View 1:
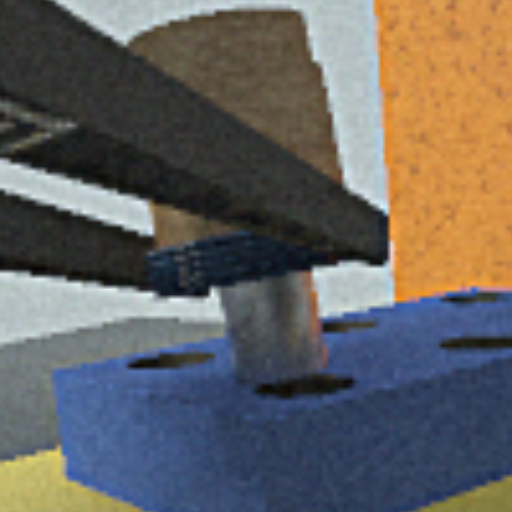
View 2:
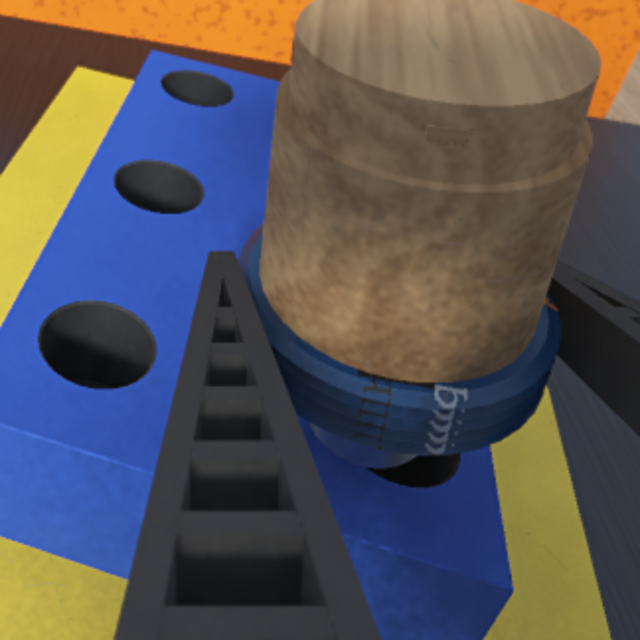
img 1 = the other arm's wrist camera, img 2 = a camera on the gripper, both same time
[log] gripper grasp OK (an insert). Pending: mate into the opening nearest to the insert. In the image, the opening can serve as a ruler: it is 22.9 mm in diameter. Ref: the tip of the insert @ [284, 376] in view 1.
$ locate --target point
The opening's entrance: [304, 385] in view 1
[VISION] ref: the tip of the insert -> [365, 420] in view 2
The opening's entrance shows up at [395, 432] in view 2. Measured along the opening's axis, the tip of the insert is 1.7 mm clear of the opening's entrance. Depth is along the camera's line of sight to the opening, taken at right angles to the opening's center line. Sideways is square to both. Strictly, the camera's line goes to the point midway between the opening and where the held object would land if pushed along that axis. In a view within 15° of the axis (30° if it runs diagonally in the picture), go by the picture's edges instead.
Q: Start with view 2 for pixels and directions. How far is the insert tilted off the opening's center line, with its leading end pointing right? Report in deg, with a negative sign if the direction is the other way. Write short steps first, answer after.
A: Leading end at [365, 420]
50 mm back along its center line: [408, 203]
If it were straight, that would be at [455, 208]
The difference has a component of 43.9 px left
At about 6.64 px/mm, that's 43.9 / 6.64 = 6.6 mm
Its top leans asin(6.6 / 50) = 8° that way, so its leading end points right
=> 8
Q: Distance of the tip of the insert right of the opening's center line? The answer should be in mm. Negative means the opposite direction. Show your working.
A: Leading end at [365, 420], opening at [395, 432]
Gap along the axis ≈ 1.7 mm
Pushed straight in, it lands at [362, 426]
Its miss has a component of 32.7 px left
Scale that way ≈ 5.73 px/mm
Offset = 32.7 / 5.73 = 5.7 mm
=> -5.7
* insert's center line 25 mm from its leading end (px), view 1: [262, 271]
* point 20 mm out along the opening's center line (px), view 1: [297, 299]
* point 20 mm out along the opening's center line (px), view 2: [430, 356]
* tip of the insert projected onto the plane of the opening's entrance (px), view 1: [284, 383]
